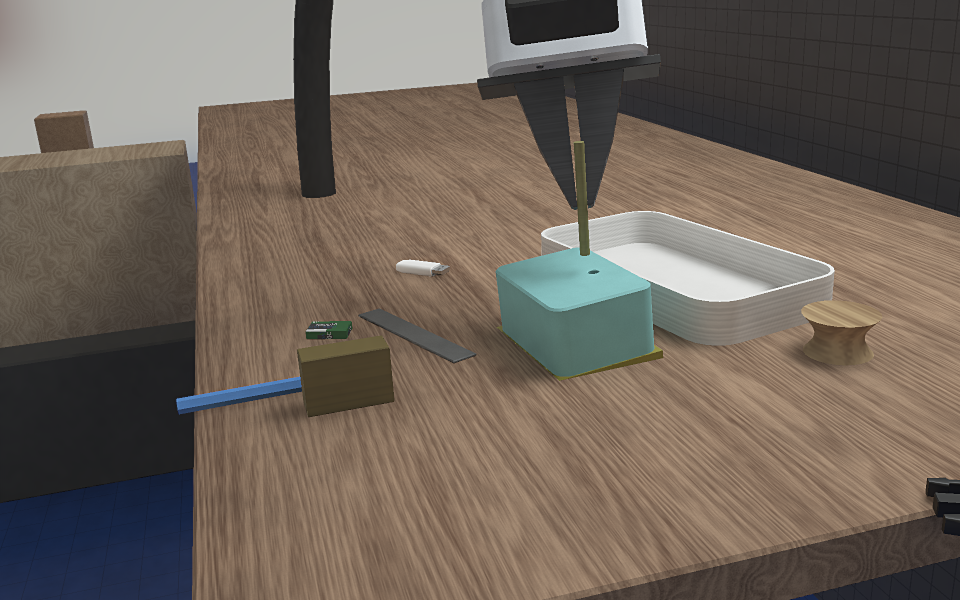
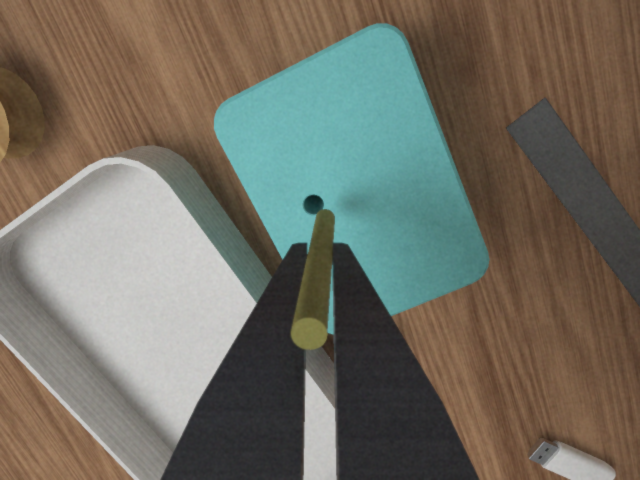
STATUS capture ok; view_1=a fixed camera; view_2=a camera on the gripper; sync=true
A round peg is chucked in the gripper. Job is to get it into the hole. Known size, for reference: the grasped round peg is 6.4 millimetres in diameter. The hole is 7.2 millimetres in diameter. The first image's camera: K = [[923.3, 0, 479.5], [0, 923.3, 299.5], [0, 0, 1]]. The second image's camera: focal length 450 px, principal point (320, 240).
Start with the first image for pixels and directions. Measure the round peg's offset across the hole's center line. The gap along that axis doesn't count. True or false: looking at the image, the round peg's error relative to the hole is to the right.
False

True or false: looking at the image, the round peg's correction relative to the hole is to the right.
True

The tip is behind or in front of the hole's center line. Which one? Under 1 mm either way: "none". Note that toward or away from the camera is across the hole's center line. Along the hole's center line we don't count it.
behind

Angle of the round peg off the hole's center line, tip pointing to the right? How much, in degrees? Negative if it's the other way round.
-2
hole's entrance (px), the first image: (593, 271)
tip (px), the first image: (585, 254)
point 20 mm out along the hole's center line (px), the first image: (590, 242)
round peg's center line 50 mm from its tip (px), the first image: (580, 178)
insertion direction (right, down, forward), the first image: [0.12, 0.92, 0.36]
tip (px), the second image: (325, 218)
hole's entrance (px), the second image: (313, 204)
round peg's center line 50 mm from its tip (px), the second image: (316, 281)
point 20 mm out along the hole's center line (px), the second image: (311, 221)
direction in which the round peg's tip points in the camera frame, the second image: [0.05, -0.33, 0.94]
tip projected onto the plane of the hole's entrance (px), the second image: (325, 209)
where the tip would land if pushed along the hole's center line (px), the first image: (586, 271)
